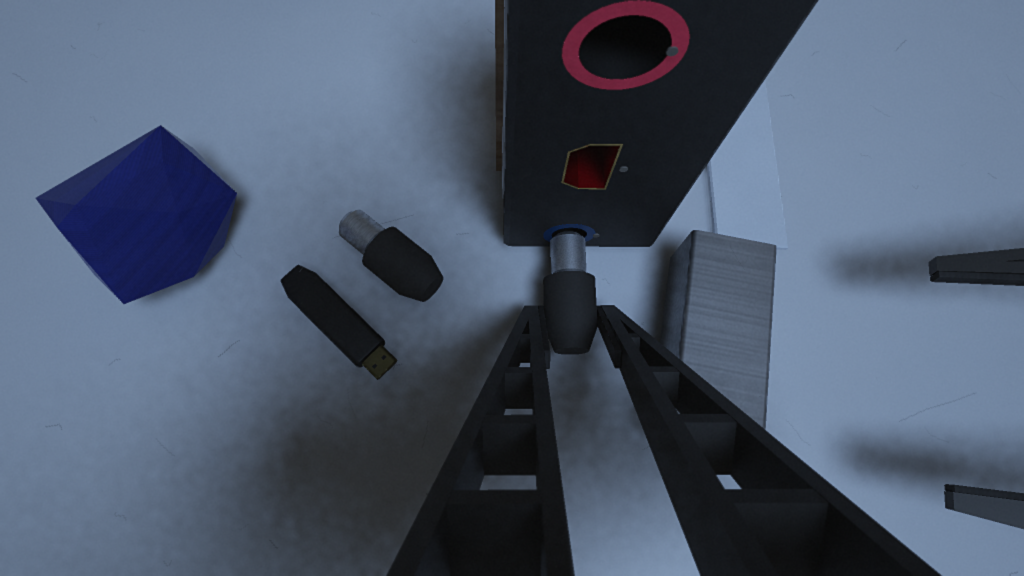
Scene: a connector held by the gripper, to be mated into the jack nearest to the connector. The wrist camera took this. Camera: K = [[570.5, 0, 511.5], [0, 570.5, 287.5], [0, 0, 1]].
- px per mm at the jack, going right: 3.3
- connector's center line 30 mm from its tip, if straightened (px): [570, 331]
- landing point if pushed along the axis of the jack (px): [567, 235]
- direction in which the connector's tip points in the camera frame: [0.00, -0.95, 0.31]
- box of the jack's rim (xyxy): [551, 227, 587, 241]
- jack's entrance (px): [569, 234]
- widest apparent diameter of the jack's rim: 36 px
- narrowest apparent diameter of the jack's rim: 14 px
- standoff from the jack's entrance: 0.2 mm
